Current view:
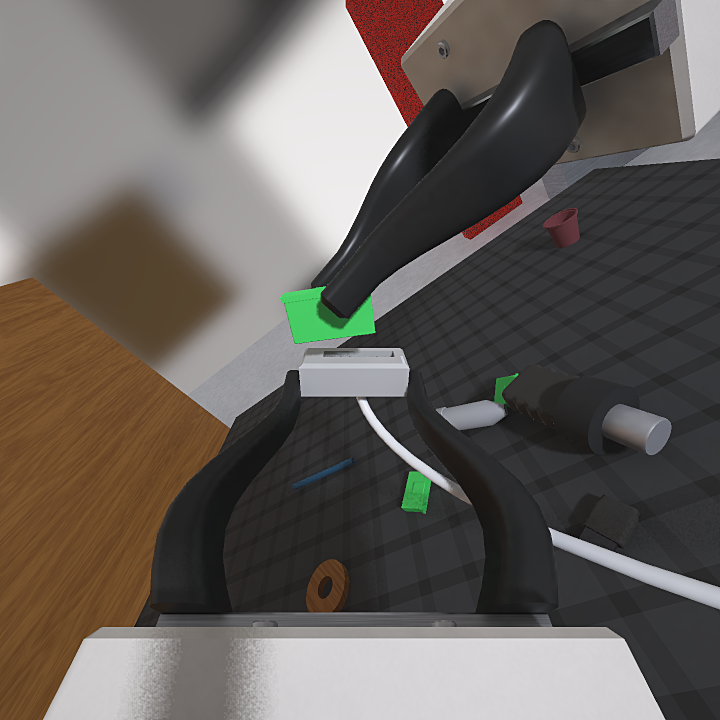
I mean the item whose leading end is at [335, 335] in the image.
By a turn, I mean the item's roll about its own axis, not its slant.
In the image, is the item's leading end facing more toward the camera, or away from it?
Away
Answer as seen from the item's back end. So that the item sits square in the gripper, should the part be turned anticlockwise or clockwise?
Anticlockwise
